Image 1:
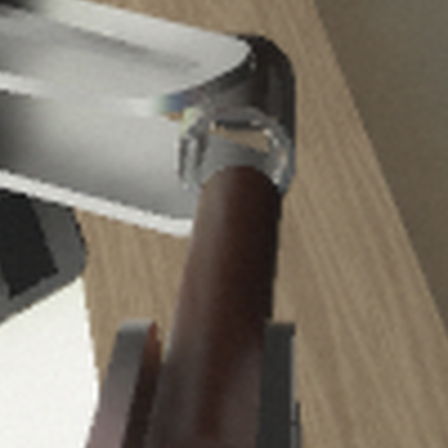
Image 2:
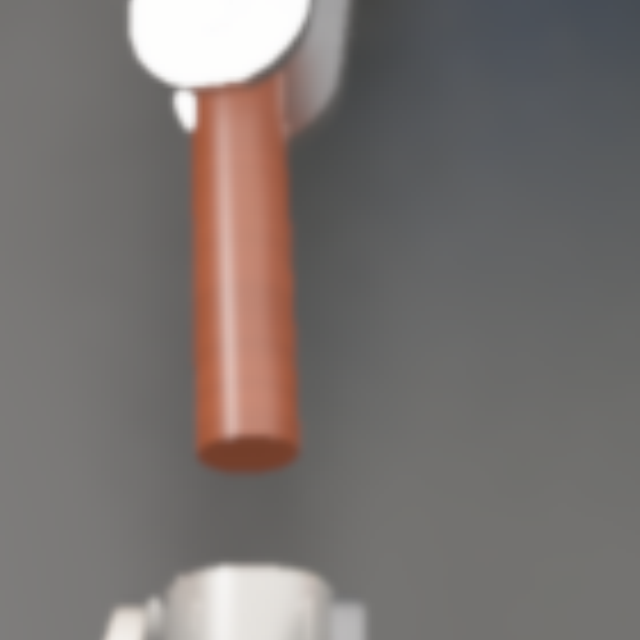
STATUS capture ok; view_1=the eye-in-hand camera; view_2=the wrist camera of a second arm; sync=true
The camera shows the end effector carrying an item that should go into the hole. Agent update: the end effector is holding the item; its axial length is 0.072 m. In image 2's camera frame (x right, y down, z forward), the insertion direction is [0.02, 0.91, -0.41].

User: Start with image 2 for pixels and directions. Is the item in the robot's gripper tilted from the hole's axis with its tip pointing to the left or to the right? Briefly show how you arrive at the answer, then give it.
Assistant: Tip at [248, 454]
50 mm back along its center line: [237, 110]
If it were straight, that would be at [253, 113]
The difference has a component of 15.6 px to the left
At about 7.47 px/mm, that's 15.6 / 7.47 = 2.1 mm
Its back end leans asin(2.1 / 50) = 2° that way, so its tip points to the right
So: right

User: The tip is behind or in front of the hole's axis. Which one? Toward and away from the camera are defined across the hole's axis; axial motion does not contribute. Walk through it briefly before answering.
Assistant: Image 2: tip at [248, 454], hole at [250, 592]
Image 1: tip at [240, 204], hole at [236, 161]
Let g be the gap along the axis, d the offset away from image 2's camera, and s the offset to the right in image 2
s ≈ -0.5 mm
In image 2 it looks 16.5 mm out along the axis: 0.95 g - 0.31 d = 16.5
In image 1 it looks 1.1 mm across the axis (right is positive): 0.91 d + 0.42 s = 1.1
Solving: g = 17.8 mm, d = 1.4 mm
So: behind

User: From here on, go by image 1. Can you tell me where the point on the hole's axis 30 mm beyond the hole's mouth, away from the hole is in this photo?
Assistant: [229, 247]

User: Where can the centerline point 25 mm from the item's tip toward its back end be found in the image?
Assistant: [229, 280]

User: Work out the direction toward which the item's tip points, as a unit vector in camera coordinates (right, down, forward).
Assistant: [-0.02, -0.36, 0.93]

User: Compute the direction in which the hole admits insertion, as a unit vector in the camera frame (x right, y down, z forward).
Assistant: [-0.05, -0.39, 0.92]

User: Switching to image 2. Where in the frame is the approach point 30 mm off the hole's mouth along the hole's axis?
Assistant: [253, 358]

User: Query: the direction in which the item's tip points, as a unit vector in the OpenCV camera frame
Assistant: [0.06, 0.92, -0.40]

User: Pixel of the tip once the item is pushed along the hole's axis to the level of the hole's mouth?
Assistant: [246, 596]

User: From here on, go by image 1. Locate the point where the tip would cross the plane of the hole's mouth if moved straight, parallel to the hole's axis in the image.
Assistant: [243, 156]

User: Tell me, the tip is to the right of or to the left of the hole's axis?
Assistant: right

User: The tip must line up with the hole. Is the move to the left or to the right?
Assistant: left
